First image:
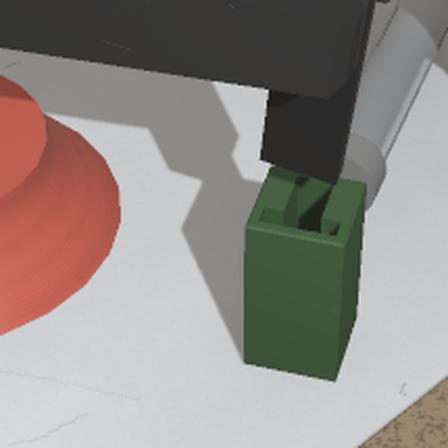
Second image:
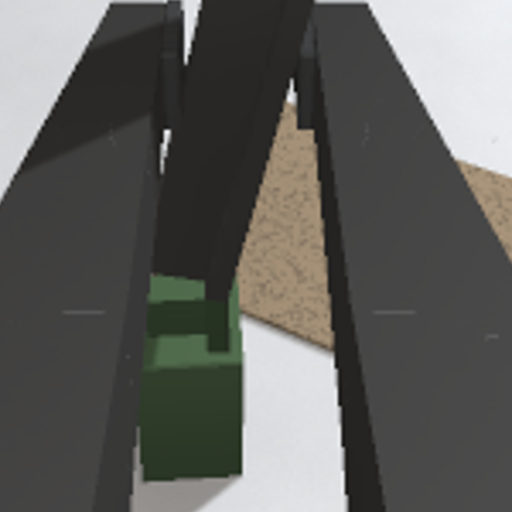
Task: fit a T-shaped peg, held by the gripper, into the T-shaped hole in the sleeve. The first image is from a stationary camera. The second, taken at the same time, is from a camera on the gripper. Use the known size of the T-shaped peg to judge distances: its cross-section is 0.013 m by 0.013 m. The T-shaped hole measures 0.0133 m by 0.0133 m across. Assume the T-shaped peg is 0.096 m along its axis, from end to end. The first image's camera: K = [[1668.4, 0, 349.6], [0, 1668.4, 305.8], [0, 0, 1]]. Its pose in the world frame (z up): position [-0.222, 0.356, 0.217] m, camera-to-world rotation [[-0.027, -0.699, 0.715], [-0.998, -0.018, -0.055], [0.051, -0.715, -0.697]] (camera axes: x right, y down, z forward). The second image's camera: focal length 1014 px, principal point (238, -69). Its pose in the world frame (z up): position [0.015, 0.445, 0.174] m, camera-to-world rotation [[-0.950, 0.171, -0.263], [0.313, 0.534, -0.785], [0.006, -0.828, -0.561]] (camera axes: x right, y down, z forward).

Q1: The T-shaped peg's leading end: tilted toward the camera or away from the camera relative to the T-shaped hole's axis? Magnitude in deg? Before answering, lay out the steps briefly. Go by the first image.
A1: Leading end at (310, 146)
10 mm back along its center line: (316, 107)
If it were straight, that would be at (312, 96)
The difference has a component of 9.2 px toward the camera
At about 3.85 px/mm, that's 9.2 / 3.85 = 2.4 mm
Its top leans asin(2.4 / 10) = 14° that way, so its leading end points away from the camera
Answer: Away, 14°
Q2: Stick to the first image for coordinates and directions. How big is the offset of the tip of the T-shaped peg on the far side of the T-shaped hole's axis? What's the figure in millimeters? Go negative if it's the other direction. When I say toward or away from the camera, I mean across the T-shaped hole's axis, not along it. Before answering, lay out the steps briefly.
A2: The first image: leading end at (310, 146), T-shaped hole at (306, 203)
The second image: leading end at (184, 267), T-shaped hole at (187, 317)
Let g be the gap along the axis, d the offset away from the first image's camera, and s the offset to the right in the first image
s ≈ 0.1 mm
In the first image it looks 9.4 mm out along the axis: 0.76 g + 0.65 d = 9.4
In the second image it looks -0.1 mm across the axis (right is positive): -0.98 d - 0.21 s = -0.1
Solving: g = 12.3 mm, d = 0.1 mm
Answer: 0.1
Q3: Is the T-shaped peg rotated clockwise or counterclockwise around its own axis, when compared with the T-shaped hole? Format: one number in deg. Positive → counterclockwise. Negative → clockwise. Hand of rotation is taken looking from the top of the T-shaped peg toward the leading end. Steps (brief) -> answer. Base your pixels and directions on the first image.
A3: Across its leading end, its midline runs from (277, 134) to (343, 157)
Matched to the T-shaped hole, that would run from (276, 136) to (343, 155)
So it's rolled about 4° clockwise
Answer: -4
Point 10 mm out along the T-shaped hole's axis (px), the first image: (309, 157)
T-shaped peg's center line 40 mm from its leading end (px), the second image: (240, 50)
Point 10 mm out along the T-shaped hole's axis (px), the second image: (185, 277)
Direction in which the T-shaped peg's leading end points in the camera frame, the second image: [-0.21, 0.88, 0.43]
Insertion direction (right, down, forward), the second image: [-0.01, 0.83, 0.56]
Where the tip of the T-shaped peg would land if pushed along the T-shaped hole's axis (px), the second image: (186, 317)
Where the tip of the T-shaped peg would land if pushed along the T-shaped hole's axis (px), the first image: (307, 203)
